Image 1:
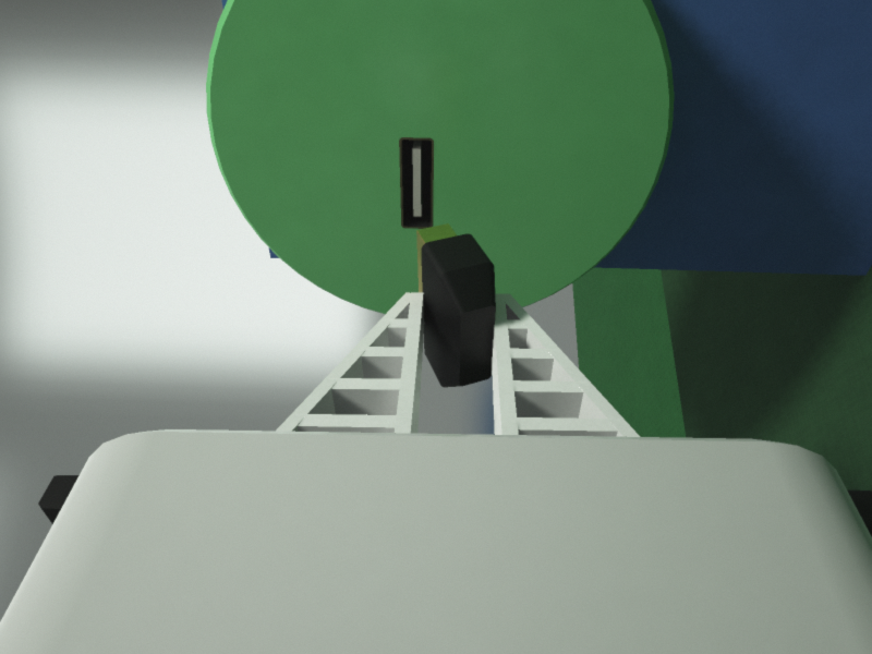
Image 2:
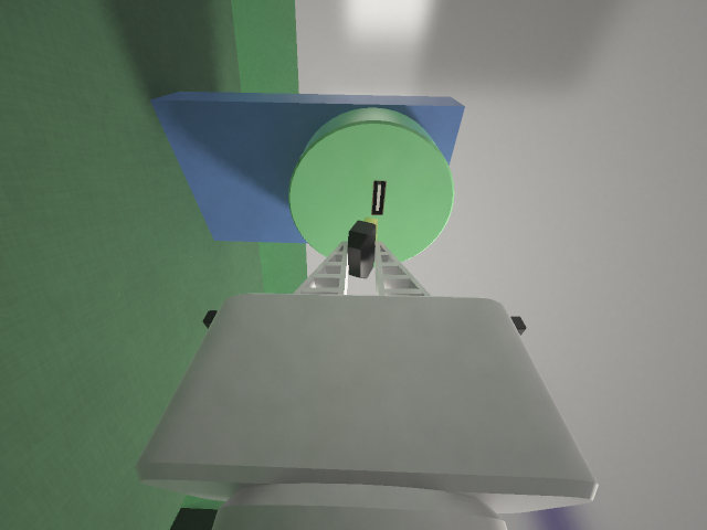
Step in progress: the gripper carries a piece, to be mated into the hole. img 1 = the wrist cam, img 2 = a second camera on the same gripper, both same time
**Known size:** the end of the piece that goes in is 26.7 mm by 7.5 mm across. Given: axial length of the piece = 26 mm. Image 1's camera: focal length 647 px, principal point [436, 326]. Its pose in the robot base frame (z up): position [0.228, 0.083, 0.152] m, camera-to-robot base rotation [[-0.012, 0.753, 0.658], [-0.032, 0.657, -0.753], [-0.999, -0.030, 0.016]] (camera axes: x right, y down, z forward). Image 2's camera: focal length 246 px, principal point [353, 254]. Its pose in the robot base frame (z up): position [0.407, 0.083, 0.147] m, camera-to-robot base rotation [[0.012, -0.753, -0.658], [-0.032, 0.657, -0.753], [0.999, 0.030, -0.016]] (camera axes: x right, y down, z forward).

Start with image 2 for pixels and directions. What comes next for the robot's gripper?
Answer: Swing the piece's tail end 22° to the right and 3° further from the camera, pivoting on its leading end. Move the piece 6.4 mm to the right and 0.8 mm nearer to the camera. Then push it straight in.
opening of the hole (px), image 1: [416, 185]
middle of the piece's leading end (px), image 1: [433, 275]
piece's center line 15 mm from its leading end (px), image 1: [457, 315]
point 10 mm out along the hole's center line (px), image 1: [414, 203]
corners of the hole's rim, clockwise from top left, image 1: [401, 139], [431, 140], [430, 227], [403, 226]
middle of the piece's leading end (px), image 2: [371, 236]
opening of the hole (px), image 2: [378, 198]
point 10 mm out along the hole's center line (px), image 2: [379, 205]
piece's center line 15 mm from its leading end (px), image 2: [361, 251]
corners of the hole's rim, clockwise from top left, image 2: [374, 181], [385, 181], [382, 214], [371, 214]
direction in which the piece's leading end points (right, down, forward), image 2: [0.40, -0.60, 0.69]
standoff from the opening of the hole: 44.5 mm
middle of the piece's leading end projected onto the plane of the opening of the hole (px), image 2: [369, 200]
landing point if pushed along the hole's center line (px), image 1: [438, 181]
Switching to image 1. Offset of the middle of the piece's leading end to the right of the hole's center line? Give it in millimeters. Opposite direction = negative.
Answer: +6.1
